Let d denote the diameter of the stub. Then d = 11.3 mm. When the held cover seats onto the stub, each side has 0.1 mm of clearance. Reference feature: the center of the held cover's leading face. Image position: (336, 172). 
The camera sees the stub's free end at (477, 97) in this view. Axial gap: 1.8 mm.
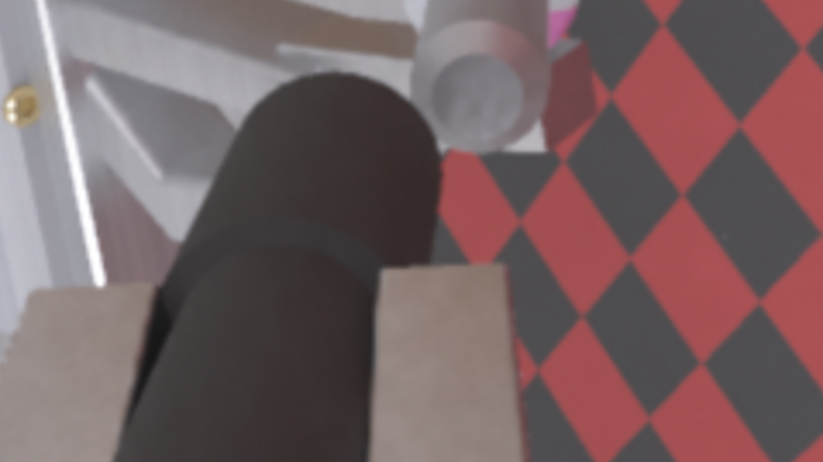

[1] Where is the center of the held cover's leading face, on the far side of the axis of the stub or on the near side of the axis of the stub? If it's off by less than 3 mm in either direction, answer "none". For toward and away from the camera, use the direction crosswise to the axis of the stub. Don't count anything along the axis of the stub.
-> Far side
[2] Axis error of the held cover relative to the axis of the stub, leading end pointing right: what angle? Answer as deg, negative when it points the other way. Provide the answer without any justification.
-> 0
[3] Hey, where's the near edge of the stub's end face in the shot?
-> (487, 54)
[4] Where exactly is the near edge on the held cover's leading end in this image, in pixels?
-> (357, 72)
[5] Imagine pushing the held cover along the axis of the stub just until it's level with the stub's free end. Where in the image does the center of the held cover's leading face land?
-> (339, 162)
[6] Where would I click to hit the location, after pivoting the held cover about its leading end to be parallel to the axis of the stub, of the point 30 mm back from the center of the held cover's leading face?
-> (264, 403)
